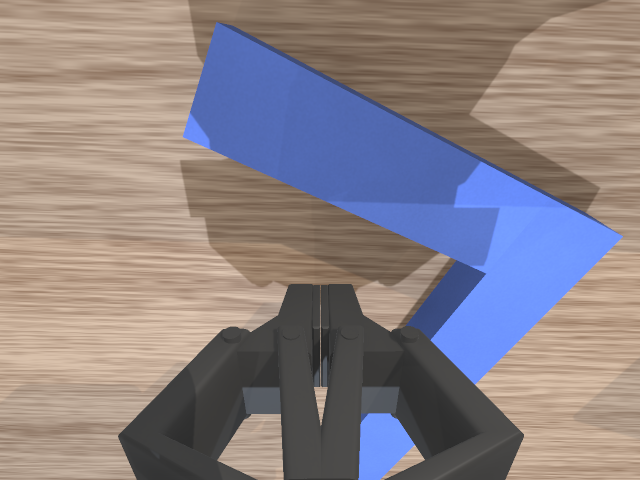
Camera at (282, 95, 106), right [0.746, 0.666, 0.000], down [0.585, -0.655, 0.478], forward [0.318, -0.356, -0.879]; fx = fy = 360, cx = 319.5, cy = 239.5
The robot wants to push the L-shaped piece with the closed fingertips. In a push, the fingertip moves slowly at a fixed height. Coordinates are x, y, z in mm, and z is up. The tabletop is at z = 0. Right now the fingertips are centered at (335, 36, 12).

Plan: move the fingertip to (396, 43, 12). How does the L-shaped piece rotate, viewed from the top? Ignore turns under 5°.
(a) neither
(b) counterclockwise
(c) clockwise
b

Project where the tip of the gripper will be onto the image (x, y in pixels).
(452, 386)

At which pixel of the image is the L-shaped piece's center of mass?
(413, 295)

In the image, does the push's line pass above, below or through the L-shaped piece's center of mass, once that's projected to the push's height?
Below it

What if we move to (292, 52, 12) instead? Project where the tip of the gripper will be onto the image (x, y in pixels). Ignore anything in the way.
(242, 200)

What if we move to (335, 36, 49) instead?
(320, 414)

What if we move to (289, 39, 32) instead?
(185, 260)
